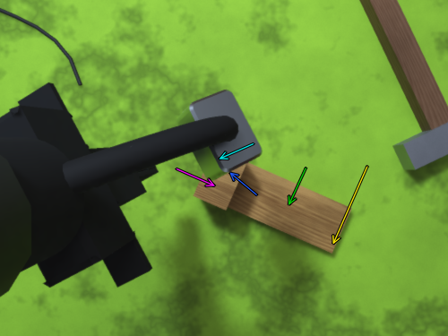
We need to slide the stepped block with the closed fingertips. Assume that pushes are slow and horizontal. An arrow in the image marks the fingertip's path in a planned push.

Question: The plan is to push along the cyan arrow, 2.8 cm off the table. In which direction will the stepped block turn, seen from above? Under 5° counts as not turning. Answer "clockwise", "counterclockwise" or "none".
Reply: counterclockwise
